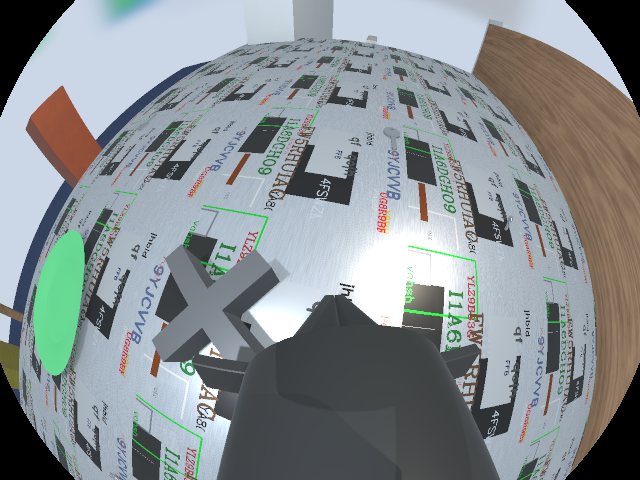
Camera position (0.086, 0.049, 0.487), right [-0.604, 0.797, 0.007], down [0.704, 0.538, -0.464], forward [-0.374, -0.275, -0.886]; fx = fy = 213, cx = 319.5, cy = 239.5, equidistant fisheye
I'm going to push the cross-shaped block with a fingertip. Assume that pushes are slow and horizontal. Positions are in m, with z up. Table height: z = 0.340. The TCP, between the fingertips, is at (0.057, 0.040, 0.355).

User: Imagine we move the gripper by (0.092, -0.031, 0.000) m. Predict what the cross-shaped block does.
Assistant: It slides, and turns clockwise by about 55° (seen from above).
